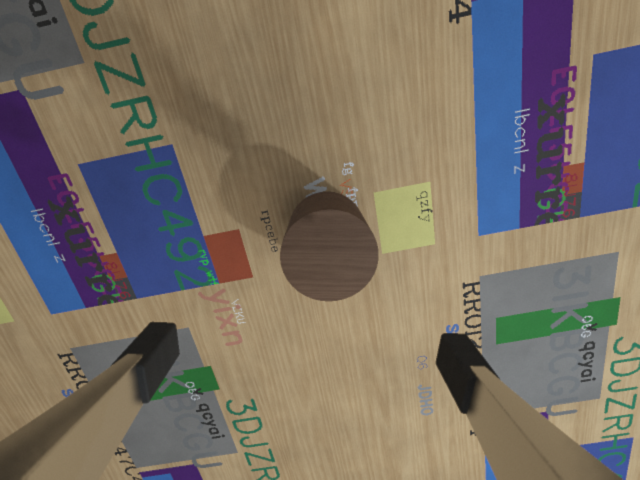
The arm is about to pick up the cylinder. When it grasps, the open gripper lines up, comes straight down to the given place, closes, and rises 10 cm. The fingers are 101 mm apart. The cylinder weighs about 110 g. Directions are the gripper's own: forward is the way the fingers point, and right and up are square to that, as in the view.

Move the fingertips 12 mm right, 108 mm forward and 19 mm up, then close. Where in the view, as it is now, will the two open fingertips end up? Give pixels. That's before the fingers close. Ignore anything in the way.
[259, 221] and [402, 227]

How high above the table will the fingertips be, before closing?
28 mm

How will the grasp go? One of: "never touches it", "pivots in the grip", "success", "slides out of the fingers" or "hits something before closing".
success
